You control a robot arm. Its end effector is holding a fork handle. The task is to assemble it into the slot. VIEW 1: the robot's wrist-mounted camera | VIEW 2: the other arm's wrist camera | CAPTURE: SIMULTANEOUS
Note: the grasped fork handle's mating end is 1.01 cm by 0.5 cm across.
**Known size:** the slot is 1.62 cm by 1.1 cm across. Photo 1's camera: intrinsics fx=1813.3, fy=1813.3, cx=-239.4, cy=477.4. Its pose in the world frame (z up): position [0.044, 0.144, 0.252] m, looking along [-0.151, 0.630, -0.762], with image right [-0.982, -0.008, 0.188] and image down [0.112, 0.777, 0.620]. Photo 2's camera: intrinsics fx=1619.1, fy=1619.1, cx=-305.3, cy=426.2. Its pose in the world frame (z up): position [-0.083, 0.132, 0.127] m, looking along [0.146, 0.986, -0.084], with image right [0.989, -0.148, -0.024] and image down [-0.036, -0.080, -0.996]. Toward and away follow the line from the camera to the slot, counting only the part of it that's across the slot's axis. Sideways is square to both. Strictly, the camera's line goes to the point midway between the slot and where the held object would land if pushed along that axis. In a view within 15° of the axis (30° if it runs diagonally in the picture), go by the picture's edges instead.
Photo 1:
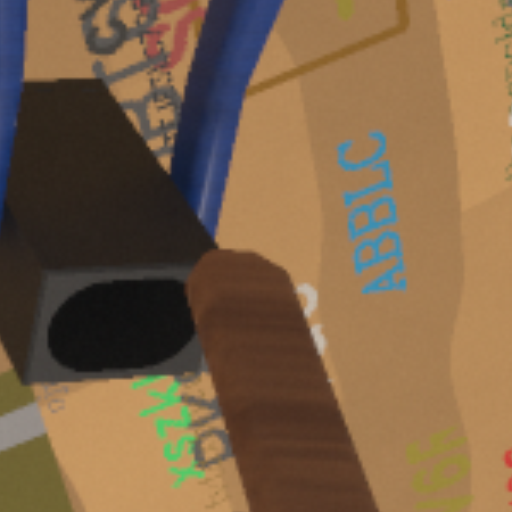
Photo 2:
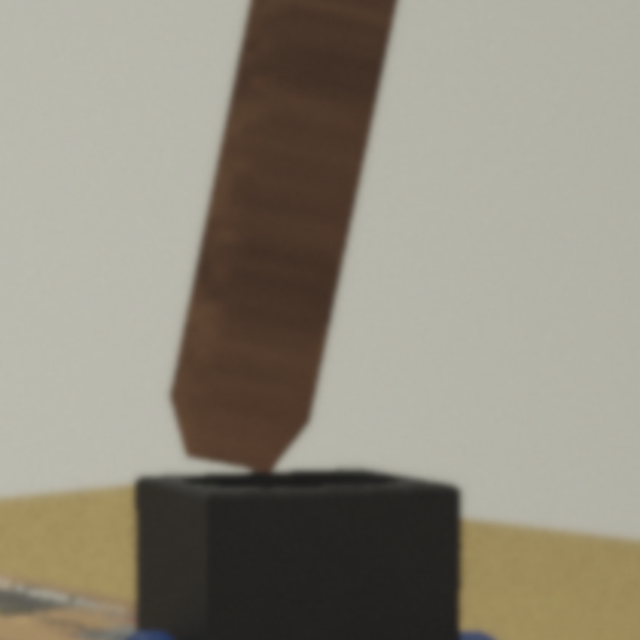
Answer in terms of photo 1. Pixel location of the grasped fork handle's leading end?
(230, 263)
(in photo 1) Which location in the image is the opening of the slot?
(124, 325)
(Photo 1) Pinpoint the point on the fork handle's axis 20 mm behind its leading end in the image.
(271, 384)
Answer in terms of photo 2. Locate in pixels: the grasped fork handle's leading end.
(227, 465)
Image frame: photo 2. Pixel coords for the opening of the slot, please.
(290, 479)
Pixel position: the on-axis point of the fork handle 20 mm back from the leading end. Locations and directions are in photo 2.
(285, 184)
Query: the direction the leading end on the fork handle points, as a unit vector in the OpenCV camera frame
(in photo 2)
[-0.18, 0.98, 0.05]
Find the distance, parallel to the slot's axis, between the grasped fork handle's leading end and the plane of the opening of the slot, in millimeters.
2 mm
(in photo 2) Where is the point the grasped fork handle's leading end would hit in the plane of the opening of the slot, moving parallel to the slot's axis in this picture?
(228, 494)
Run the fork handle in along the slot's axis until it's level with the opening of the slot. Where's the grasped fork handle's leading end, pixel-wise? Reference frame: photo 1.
(222, 251)
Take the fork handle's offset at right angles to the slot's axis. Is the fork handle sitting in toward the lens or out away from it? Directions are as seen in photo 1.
in
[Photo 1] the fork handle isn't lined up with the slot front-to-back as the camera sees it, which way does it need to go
back, away from the camera
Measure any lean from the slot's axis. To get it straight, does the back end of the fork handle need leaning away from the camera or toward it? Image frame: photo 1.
Away from the camera
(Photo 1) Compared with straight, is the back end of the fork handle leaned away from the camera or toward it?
Toward the camera
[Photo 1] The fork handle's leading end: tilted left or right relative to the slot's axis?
right
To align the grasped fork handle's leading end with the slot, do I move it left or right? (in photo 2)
right
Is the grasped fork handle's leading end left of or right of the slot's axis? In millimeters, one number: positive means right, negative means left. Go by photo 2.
-4
